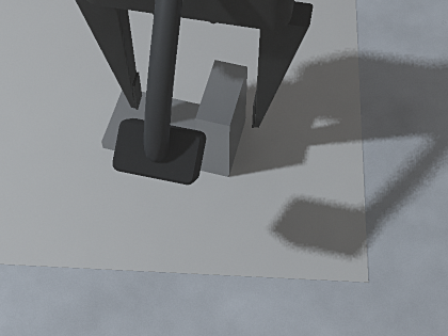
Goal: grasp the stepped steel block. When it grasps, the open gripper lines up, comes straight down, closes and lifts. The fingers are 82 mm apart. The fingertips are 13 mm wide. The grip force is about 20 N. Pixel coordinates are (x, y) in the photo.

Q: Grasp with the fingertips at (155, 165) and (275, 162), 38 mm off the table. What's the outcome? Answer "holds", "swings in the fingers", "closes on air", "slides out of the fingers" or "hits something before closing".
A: closes on air
